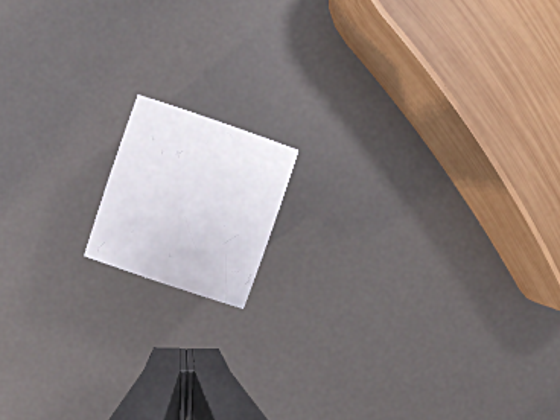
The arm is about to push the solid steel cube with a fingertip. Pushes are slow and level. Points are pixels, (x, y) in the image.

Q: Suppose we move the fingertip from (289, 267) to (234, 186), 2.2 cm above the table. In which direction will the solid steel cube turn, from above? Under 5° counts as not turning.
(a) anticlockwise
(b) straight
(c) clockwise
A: a
